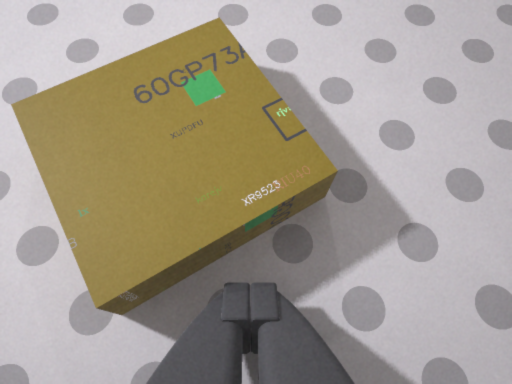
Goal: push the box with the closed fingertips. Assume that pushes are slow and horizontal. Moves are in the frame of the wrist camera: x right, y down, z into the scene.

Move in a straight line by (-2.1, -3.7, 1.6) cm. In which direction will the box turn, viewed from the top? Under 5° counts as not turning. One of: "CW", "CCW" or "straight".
straight
